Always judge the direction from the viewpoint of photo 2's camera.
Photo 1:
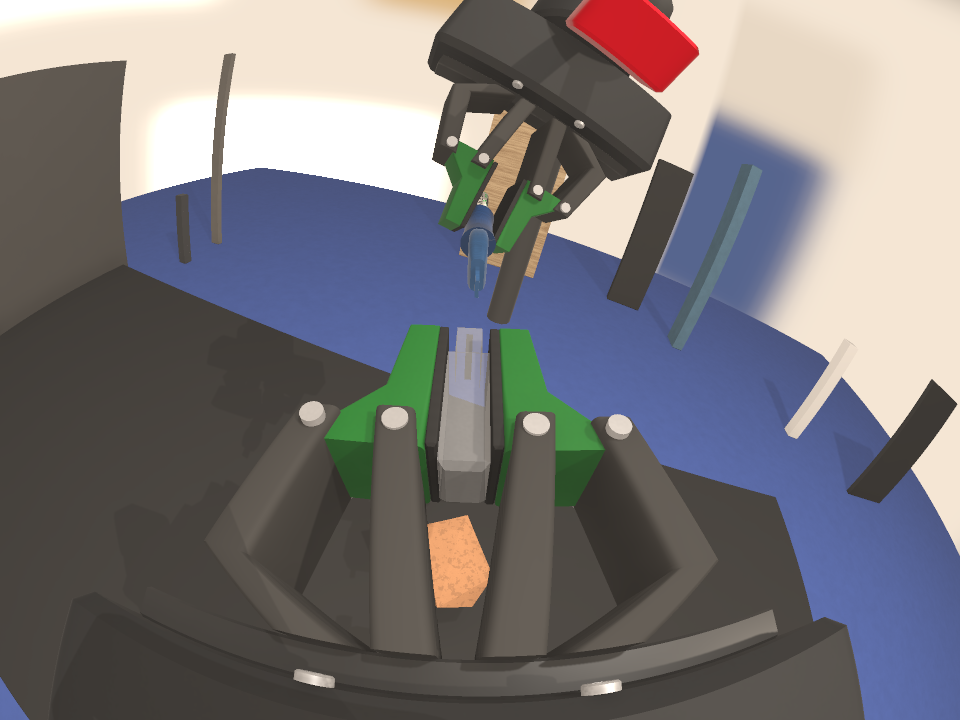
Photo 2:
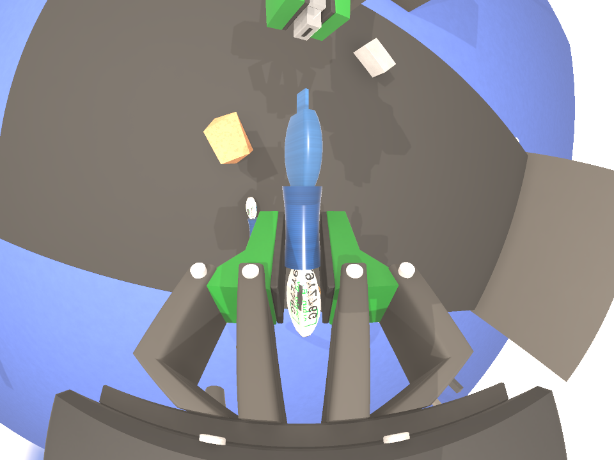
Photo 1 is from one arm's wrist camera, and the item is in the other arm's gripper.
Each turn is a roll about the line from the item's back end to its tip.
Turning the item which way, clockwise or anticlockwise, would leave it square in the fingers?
anticlockwise

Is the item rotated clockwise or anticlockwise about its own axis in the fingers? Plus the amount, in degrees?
clockwise, 27°
